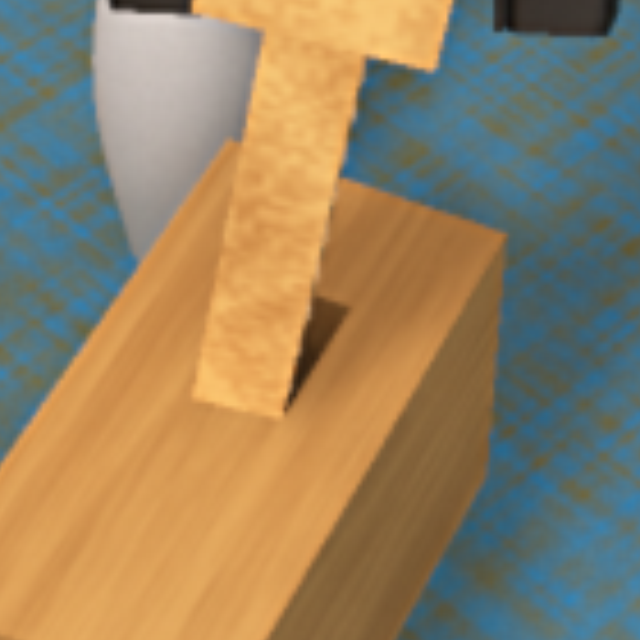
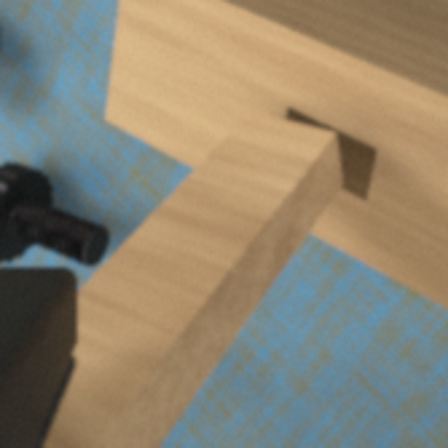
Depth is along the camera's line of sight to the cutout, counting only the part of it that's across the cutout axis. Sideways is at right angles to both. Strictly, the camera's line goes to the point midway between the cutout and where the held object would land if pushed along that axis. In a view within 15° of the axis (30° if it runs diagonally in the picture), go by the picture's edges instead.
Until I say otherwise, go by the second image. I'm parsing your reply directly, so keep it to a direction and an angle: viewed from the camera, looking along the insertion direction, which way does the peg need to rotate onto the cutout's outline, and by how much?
clockwise 14°

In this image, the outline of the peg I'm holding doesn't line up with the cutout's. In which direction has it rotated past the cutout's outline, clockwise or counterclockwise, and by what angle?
Counterclockwise, 14°.

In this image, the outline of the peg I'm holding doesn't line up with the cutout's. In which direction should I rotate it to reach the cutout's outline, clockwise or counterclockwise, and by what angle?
Clockwise, 14°.

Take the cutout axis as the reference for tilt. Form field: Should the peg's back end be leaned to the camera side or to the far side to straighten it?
The back end should be leaned 7° to the camera side.

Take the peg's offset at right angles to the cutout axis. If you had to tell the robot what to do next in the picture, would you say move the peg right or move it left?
I'd say move it right.

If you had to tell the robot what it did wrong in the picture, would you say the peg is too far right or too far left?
I'd say it's too far left.

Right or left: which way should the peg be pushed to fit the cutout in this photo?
It should be pushed to the right.
